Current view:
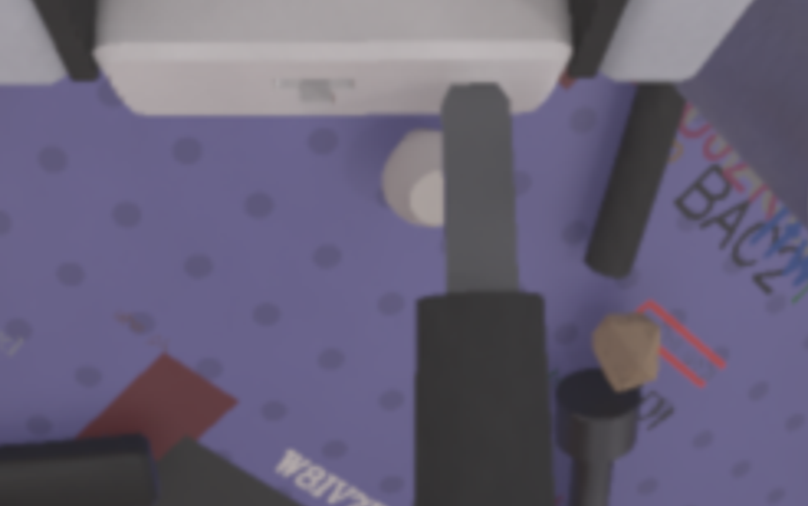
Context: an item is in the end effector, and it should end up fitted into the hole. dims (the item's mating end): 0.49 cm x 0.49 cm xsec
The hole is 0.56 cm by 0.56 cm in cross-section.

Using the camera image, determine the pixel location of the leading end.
[472, 90]
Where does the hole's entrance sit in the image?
[315, 91]
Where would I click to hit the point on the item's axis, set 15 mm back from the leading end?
[479, 294]
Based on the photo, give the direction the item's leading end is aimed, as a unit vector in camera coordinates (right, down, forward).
[0.00, -0.94, 0.34]
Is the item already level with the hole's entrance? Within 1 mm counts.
Yes
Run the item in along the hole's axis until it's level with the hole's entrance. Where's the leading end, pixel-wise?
[472, 88]
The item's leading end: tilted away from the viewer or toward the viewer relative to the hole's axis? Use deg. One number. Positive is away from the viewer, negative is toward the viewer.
0
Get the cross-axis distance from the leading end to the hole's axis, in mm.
12 mm
